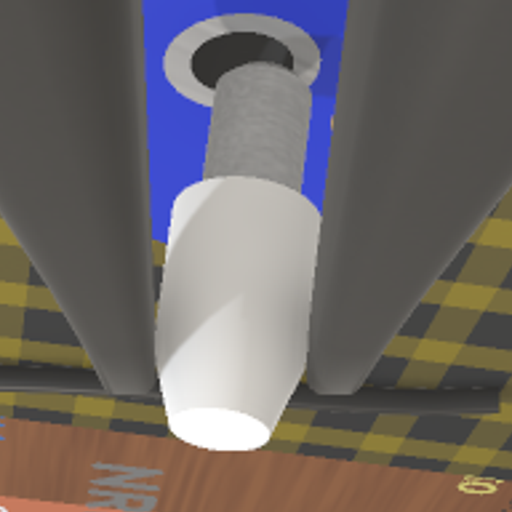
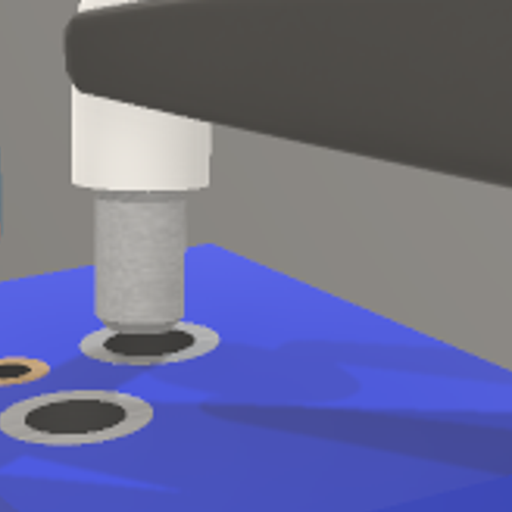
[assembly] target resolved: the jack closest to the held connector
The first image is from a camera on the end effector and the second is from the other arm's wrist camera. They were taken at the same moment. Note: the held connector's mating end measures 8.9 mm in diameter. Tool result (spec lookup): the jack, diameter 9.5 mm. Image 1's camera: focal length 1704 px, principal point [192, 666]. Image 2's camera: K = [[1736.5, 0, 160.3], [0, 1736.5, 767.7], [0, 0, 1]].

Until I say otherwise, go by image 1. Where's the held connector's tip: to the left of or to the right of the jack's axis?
Right
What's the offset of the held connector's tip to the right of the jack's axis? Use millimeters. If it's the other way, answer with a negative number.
2.1
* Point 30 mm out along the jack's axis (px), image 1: [244, 364]
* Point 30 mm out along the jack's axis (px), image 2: [133, 27]
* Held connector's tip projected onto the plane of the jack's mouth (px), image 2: [140, 348]
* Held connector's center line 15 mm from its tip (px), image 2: [140, 172]
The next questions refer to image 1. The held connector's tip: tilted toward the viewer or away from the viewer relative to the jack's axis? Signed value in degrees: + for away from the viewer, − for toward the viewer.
0.5
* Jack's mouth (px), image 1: [242, 63]
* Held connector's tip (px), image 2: [139, 328]
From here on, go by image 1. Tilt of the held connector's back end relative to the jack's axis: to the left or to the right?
Left
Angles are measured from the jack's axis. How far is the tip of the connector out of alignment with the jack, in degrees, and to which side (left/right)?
7.2 degrees, right
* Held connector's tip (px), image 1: [265, 82]
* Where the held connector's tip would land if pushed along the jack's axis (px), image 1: [264, 63]
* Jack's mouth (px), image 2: [149, 342]
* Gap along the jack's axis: 2.0 mm
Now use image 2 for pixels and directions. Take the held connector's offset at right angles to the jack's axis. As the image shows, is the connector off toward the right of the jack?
No
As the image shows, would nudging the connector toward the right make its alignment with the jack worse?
No
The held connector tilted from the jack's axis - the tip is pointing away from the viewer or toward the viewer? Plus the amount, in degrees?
6.2° toward
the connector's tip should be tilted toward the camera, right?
no
